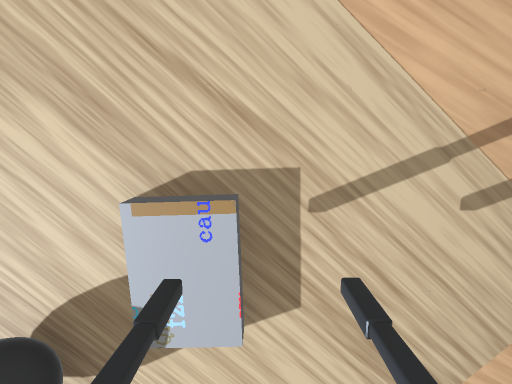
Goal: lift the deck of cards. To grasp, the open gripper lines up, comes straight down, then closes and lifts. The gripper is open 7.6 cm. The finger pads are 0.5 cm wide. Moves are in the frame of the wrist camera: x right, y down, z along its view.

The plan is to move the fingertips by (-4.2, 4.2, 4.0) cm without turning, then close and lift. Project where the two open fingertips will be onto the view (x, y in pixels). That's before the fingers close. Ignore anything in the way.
(134, 330) and (253, 329)

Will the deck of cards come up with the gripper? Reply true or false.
true

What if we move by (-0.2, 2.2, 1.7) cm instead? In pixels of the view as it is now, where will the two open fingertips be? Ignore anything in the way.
(187, 314) and (326, 314)

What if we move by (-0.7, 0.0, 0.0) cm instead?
(169, 286) and (326, 285)

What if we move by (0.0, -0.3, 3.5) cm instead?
(198, 261) and (322, 260)

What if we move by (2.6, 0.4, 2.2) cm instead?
(238, 279) and (373, 278)

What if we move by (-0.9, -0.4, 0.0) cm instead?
(163, 277) and (321, 276)
